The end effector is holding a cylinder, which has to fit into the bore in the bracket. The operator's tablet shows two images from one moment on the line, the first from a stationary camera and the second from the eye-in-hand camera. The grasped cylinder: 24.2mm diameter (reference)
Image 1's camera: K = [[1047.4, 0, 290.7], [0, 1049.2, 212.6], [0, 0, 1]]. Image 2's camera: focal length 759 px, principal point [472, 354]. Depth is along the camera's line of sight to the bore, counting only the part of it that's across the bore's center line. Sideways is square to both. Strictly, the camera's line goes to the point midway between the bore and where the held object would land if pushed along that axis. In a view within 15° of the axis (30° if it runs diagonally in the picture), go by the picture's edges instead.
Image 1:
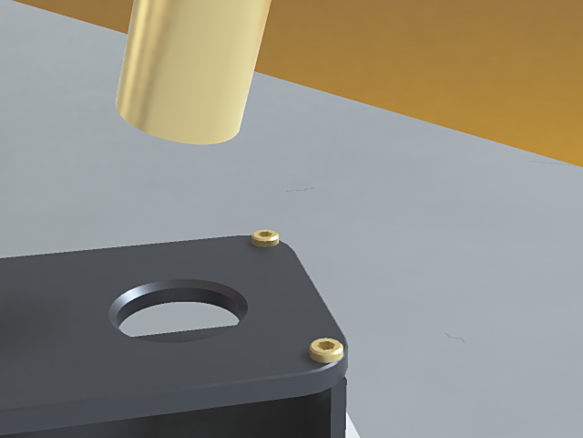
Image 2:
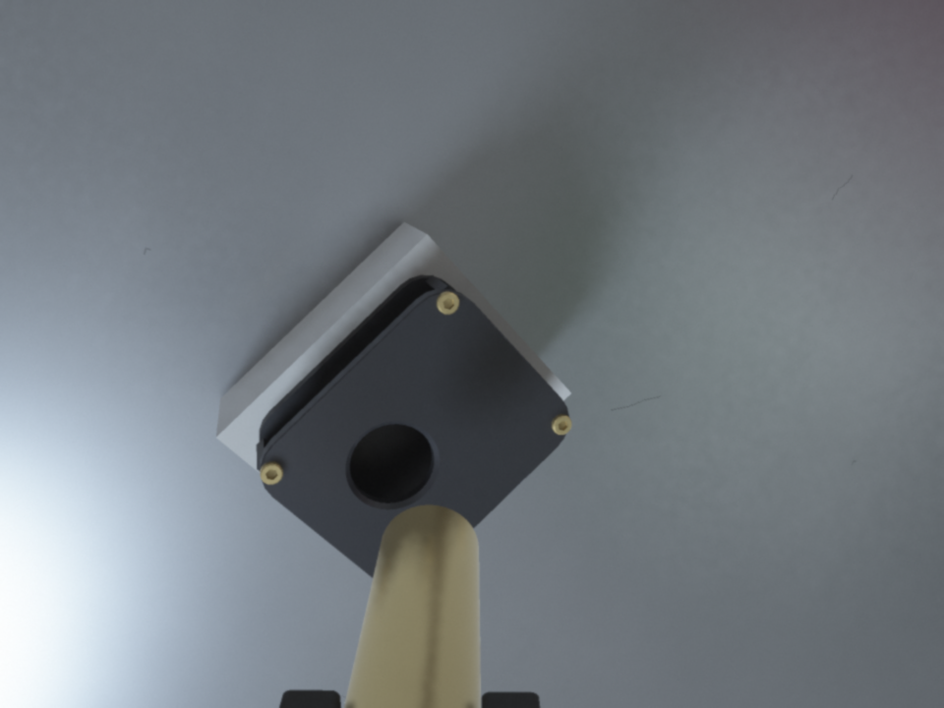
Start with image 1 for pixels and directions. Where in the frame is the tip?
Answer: [178, 113]
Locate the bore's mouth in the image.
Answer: [178, 308]
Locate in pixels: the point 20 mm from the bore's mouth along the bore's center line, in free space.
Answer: [174, 216]
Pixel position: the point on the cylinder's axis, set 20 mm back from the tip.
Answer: [199, 16]
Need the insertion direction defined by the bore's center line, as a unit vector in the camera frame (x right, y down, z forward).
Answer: [0.00, 0.93, 0.37]
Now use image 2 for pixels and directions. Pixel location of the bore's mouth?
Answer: [393, 466]
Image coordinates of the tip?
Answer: [429, 549]
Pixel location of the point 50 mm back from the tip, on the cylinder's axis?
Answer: [414, 692]
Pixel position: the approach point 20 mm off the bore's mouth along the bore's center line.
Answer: [406, 495]
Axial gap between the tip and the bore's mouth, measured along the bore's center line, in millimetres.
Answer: 39 mm
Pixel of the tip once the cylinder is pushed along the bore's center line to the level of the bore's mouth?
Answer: [400, 483]
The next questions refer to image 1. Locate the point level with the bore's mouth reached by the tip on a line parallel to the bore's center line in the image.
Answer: [186, 295]
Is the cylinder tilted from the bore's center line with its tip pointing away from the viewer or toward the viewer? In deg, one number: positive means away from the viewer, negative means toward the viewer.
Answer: 9
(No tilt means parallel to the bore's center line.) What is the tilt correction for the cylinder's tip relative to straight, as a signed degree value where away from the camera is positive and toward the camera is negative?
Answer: -9°
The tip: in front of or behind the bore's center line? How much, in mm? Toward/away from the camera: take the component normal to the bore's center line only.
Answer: Behind, 6 mm
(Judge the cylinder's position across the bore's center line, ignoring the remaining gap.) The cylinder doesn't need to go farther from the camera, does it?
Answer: No, it doesn't.
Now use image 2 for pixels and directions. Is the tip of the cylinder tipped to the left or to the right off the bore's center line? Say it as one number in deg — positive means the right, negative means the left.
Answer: 15
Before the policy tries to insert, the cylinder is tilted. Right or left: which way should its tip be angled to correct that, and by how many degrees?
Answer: Left, 15 degrees
